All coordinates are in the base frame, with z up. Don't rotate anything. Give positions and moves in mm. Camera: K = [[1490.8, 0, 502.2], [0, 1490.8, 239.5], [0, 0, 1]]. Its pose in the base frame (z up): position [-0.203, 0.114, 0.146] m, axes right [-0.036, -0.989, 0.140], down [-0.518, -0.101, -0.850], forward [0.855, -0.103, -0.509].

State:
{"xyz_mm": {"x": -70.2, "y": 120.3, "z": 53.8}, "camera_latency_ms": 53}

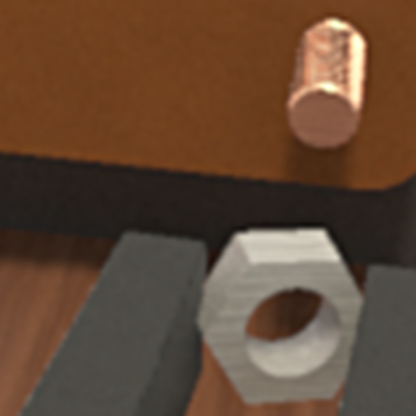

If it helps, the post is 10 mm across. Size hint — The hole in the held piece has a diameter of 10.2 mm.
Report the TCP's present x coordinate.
-70.2 mm
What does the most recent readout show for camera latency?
53 ms
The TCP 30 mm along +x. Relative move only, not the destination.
{"x": 30.0, "y": 0.0, "z": 0.0}
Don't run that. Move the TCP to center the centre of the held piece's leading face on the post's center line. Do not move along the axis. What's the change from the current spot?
{"x": 0.0, "y": -2.0, "z": -1.3}
